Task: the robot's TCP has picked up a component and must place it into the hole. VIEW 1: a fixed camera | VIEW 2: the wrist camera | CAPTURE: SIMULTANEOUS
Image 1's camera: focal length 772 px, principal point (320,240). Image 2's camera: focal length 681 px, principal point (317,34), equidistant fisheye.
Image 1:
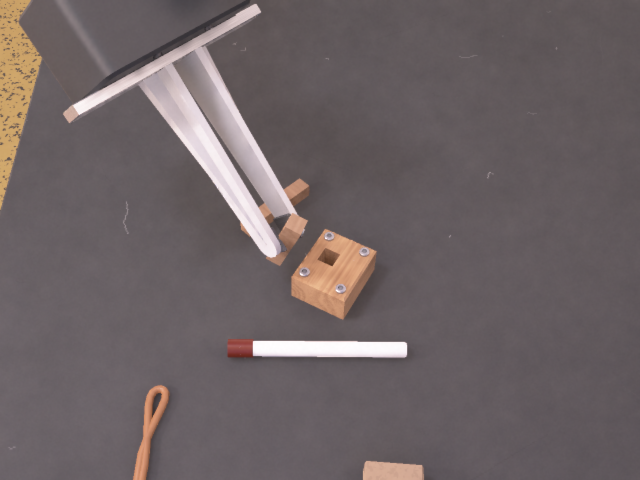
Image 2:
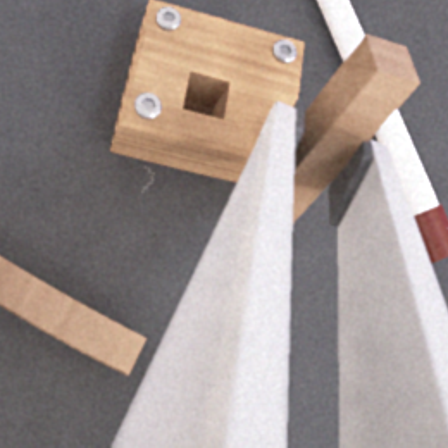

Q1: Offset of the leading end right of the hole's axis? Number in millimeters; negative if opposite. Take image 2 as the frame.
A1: 13.3
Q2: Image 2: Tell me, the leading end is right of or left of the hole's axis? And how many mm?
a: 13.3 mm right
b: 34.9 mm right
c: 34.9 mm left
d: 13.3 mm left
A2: a
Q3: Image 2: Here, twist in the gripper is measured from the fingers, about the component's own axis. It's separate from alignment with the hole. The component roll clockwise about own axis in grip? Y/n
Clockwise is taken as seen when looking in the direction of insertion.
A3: No
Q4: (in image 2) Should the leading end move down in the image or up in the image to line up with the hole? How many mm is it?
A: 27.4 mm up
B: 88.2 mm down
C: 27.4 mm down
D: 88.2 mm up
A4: A
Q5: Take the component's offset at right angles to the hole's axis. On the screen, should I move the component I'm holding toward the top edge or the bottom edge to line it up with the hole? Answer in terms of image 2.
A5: top
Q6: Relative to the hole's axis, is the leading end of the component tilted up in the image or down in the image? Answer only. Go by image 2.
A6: Down
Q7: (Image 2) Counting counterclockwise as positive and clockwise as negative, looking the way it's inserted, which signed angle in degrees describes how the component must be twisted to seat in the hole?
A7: -7.4°
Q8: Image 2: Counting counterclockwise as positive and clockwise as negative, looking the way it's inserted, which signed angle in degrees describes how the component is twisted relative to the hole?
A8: 7.4°
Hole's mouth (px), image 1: (328,257)
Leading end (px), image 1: (276,255)
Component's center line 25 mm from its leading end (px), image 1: (285,240)
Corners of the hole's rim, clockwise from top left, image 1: (325,247), (340,254), (332,266), (317,259)
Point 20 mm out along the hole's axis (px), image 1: (329,235)
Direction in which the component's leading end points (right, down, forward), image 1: [-0.26, 0.34, 0.90]
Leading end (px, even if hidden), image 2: (261,214)
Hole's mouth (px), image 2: (206,95)
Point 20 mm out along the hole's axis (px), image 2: (229,57)
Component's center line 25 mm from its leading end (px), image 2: (318,147)
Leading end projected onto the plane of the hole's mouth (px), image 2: (257,216)
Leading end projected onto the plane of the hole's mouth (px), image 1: (276,258)
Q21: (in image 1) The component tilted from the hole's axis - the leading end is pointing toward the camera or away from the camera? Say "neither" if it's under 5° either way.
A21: Away
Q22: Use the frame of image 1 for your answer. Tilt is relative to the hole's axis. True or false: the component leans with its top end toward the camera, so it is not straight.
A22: True
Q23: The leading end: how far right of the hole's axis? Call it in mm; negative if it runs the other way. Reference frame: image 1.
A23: -30.5
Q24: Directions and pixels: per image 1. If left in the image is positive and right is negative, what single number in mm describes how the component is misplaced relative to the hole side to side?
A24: +30.5 mm
